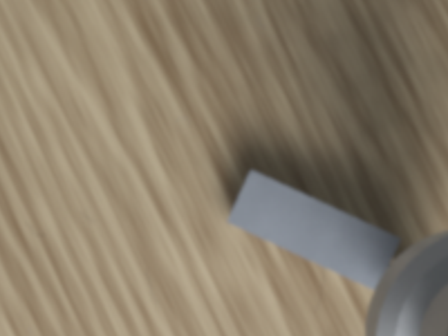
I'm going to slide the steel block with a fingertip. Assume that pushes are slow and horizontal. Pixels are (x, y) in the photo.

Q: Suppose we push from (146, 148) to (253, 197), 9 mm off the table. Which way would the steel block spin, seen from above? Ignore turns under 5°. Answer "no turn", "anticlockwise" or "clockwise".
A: no turn
